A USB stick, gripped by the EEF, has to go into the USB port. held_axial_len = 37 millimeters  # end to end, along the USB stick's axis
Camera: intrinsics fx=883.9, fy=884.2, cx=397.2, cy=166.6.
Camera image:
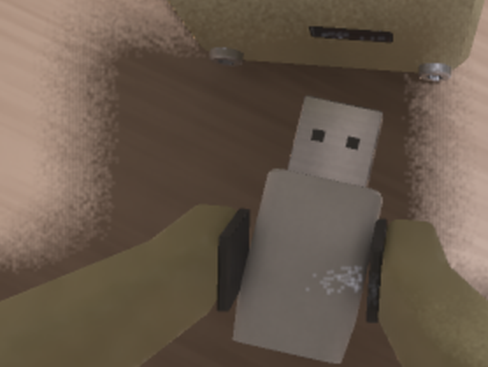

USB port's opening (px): x=351, y=34
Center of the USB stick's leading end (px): x=345, y=106
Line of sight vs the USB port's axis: 72.0°
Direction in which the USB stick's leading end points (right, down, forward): [0.21, -0.96, 0.16]
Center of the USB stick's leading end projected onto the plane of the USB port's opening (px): x=351, y=34
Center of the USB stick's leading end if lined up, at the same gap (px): x=344, y=106
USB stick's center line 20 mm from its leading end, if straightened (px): x=333, y=237
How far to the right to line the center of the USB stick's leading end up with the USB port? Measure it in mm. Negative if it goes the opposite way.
0.0
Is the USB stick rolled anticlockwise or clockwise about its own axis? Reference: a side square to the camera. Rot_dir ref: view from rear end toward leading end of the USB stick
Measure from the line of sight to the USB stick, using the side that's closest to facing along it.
Anticlockwise
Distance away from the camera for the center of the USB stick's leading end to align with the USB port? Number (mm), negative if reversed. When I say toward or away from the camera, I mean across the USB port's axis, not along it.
-0.1
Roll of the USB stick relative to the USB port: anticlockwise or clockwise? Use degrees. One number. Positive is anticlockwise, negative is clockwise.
0.0
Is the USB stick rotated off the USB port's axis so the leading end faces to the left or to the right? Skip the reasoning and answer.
Right
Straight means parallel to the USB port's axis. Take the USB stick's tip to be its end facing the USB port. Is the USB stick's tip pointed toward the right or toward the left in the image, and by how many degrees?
Toward the right, 8.1°
